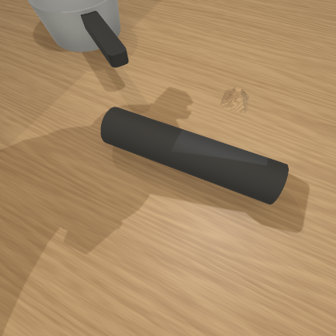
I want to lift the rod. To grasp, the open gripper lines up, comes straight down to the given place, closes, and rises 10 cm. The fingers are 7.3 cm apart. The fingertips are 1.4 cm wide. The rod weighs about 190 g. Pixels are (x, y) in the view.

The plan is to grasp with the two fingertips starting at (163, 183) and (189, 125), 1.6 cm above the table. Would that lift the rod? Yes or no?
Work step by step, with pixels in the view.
Way in: clear.
The fingers overlap it by 2.4 cm from their tips.
Width at the pads: 3.8 cm
Once gripped, the pads press on it head-on.
Weight: about 190 g
Center of mass: (188, 152), 1.1 cm horizontally from the middle of where it's gripped
The pads can hold that.
Answer: Yes
